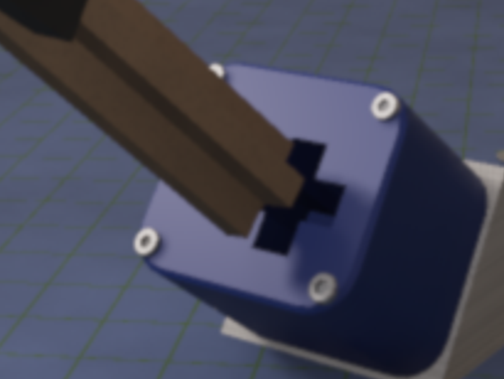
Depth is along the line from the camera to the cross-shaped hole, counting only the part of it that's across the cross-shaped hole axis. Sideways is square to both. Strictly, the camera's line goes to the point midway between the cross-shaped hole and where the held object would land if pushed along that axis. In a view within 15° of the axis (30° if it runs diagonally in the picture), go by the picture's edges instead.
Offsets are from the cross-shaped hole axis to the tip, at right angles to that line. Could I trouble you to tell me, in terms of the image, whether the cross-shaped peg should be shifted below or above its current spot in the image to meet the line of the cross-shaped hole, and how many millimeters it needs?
Above, 2.7 mm
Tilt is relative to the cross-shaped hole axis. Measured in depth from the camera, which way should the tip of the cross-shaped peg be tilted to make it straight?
Away from the camera
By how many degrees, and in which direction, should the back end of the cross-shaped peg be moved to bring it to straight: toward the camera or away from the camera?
15°, toward the camera
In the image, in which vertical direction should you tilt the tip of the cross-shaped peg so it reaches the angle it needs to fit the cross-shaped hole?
Up
